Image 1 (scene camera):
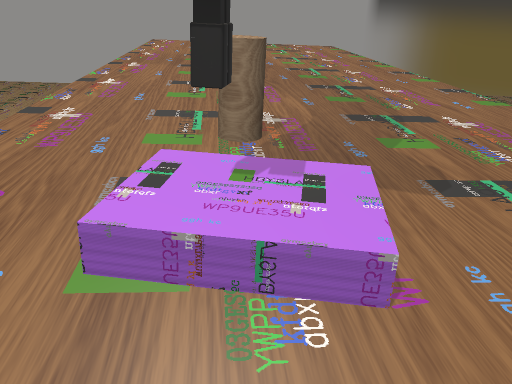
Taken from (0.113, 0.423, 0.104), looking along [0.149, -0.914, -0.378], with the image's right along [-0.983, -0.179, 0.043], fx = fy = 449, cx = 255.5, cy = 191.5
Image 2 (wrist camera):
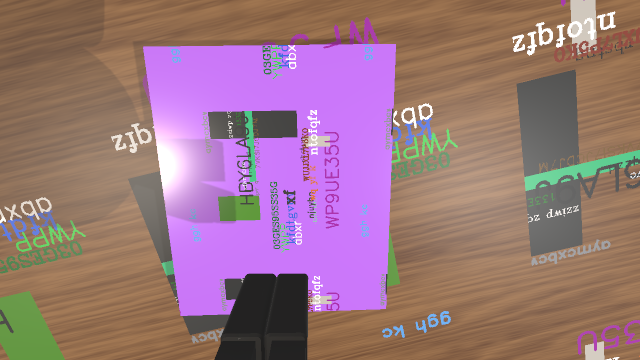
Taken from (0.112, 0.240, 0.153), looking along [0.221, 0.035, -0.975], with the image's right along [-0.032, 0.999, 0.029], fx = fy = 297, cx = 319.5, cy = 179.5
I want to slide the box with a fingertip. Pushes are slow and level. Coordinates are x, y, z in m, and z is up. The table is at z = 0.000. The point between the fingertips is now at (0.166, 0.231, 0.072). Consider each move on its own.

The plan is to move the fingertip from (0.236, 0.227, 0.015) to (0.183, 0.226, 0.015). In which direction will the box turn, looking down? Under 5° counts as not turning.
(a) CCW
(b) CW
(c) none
c

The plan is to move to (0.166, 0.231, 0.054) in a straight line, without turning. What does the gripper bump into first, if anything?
Nothing

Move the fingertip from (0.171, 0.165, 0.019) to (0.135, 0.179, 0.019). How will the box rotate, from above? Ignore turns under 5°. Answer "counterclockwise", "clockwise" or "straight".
clockwise

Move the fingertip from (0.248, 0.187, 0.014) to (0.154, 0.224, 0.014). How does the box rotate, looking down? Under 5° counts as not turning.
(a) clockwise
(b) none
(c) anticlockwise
b

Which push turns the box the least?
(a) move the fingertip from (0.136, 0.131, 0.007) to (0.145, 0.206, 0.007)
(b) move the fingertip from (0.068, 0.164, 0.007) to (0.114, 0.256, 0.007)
(a)

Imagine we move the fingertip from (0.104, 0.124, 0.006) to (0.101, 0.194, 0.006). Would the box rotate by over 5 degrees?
Yes.

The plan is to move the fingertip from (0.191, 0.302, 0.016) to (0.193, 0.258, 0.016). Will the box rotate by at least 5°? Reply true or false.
true

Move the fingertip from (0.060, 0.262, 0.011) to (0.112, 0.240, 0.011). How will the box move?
It slides along with almost no turn.

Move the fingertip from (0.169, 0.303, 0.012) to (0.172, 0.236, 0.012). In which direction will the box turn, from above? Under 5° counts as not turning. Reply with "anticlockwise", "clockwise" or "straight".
clockwise

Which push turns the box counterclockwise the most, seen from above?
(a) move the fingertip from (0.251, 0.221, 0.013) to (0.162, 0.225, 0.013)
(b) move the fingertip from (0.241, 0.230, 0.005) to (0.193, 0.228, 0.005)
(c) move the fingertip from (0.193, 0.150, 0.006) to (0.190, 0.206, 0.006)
(c)
